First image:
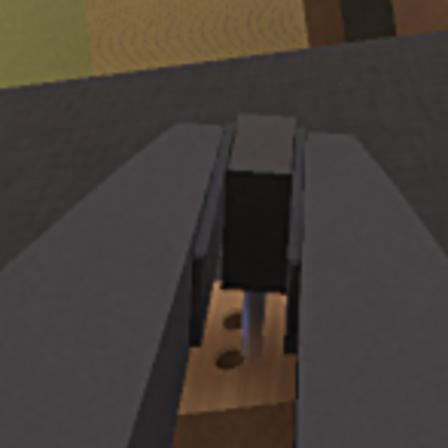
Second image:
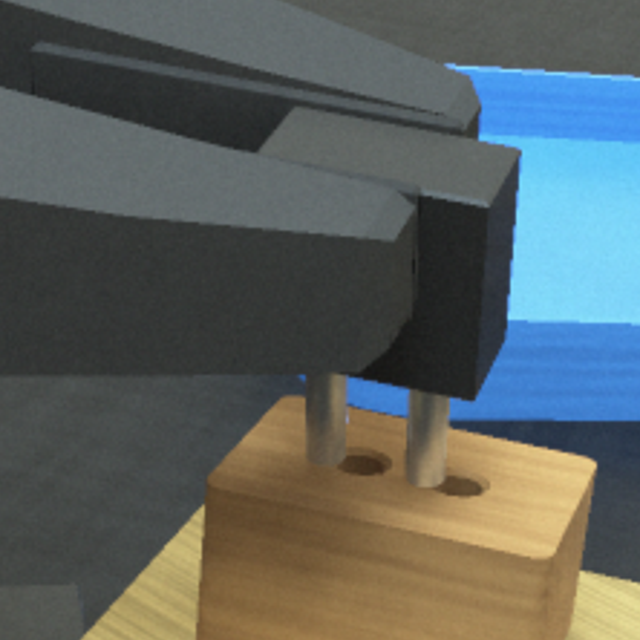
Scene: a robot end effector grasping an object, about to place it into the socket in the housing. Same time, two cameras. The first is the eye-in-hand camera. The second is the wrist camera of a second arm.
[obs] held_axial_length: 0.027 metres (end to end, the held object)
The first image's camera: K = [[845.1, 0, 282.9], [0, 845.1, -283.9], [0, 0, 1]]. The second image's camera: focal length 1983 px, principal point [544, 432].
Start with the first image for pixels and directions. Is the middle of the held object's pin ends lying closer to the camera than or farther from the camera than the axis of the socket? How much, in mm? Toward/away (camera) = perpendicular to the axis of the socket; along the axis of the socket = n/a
2 mm closer

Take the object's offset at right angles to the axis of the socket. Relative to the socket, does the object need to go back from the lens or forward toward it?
Back from the lens, 2 mm.

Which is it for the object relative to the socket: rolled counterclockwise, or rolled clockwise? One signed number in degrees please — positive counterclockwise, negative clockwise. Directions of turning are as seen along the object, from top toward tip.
0

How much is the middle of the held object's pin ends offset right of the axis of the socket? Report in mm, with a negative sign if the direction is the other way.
3

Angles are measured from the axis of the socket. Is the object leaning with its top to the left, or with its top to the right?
Top to the right

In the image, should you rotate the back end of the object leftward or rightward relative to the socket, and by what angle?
Leftward, 11°
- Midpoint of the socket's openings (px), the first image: [233, 336]
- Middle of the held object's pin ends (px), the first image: [254, 331]
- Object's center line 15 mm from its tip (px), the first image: [259, 224]
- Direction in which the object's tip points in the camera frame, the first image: [-0.05, 1.00, -0.04]
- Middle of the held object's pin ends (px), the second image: [374, 464]
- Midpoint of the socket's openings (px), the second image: [408, 471]
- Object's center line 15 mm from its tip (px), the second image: [381, 298]
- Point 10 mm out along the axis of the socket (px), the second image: [422, 354]
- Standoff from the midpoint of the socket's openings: 2 mm
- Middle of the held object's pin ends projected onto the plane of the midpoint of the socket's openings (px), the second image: [372, 484]
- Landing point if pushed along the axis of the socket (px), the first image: [255, 343]

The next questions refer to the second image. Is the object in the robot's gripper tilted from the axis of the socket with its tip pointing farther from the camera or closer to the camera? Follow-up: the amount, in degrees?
11° farther

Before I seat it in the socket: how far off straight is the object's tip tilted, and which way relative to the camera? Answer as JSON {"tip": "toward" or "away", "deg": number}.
{"tip": "away", "deg": 11}
